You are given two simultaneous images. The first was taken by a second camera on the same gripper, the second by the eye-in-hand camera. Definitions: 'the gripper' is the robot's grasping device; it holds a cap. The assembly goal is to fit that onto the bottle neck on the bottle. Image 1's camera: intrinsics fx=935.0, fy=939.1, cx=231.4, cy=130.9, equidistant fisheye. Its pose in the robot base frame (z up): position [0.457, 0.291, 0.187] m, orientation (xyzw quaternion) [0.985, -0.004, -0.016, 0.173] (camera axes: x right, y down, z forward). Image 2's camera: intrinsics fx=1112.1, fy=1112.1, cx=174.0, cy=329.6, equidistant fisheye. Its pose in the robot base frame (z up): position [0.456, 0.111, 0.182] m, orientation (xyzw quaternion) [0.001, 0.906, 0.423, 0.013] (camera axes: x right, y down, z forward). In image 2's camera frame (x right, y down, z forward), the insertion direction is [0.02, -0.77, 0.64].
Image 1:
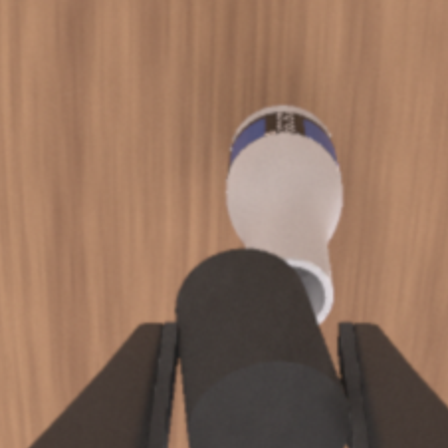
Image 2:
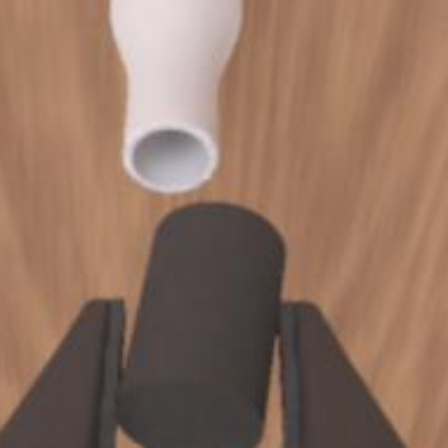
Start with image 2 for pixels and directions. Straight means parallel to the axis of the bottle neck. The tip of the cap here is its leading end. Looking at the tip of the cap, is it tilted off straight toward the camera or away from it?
Toward
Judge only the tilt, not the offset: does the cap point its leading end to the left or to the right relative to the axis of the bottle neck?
Right
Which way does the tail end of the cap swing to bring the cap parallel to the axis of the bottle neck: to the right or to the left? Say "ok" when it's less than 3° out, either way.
Right
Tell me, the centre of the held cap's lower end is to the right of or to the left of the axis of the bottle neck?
Right
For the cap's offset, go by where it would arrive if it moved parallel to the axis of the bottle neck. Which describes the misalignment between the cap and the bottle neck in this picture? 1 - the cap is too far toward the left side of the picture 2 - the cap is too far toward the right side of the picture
2
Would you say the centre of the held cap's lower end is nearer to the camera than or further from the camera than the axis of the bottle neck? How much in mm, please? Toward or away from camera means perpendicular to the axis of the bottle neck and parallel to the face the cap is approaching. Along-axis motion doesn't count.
5.5 mm further
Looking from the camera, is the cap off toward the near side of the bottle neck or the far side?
Far side
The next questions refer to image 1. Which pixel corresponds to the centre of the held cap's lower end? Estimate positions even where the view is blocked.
(241, 307)
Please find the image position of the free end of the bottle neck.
(289, 297)
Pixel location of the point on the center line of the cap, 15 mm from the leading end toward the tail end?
(254, 363)
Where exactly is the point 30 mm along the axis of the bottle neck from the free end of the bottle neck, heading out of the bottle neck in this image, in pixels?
(294, 414)
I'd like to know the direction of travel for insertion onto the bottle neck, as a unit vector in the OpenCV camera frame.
[0.03, -0.34, 0.94]
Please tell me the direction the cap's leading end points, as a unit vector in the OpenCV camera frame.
[-0.10, -0.30, 0.95]
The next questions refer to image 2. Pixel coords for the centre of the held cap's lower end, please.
(219, 247)
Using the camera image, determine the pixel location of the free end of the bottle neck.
(170, 158)
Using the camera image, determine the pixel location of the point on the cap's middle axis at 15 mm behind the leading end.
(205, 330)
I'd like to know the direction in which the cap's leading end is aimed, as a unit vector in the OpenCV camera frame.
[0.15, -0.78, 0.61]
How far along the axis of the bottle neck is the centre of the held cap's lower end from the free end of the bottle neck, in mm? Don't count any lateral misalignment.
12.4 mm
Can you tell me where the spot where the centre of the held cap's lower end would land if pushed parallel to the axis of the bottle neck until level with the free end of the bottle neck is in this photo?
(219, 187)
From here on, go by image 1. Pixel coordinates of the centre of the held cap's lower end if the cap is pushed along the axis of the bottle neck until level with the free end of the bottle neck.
(243, 266)
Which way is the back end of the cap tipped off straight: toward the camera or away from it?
The back end is tipped toward the camera.
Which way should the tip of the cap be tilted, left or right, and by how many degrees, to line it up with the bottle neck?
Right, 8 degrees
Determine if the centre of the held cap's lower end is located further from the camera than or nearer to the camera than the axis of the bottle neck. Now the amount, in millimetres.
5.7 mm nearer
